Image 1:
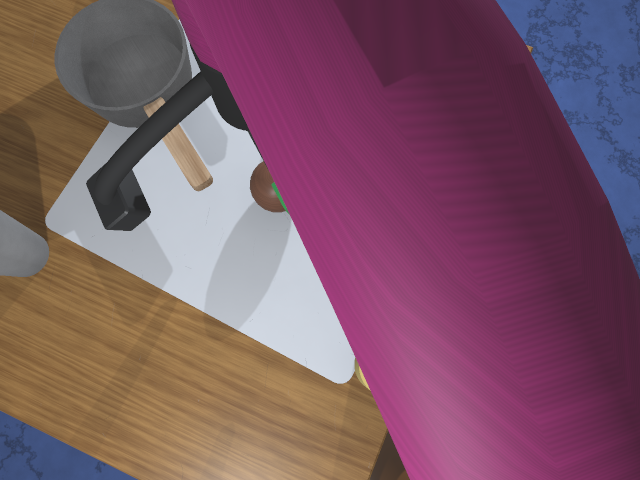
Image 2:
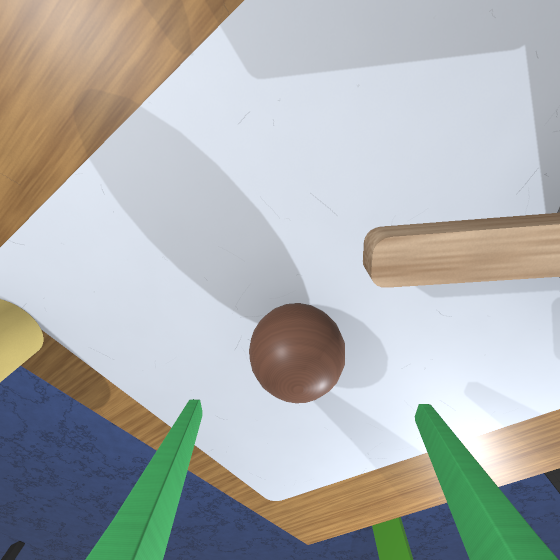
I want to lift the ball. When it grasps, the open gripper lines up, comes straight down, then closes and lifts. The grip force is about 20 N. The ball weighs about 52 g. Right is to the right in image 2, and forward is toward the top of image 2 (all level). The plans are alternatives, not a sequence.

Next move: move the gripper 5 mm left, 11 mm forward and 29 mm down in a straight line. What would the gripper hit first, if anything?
Nothing

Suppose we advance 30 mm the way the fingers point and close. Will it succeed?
Yes.

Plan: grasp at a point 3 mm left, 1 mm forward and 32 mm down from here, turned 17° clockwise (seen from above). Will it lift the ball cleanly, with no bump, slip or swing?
Yes.

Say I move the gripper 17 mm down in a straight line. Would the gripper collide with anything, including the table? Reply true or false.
false

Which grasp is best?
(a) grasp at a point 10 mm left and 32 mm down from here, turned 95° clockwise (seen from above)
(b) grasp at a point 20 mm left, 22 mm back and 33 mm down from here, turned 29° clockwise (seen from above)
(a)

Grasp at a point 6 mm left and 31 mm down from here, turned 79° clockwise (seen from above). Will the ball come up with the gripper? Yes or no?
Yes

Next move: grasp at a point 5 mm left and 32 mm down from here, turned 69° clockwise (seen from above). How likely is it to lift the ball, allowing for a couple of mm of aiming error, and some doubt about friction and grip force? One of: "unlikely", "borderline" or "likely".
likely

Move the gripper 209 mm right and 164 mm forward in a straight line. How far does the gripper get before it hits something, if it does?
All the way

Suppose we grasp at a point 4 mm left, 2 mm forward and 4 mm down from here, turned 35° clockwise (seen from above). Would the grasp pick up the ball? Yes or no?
No

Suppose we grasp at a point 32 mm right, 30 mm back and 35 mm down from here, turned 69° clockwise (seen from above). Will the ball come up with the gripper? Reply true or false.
false

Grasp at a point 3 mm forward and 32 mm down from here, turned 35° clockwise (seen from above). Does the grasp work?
Yes
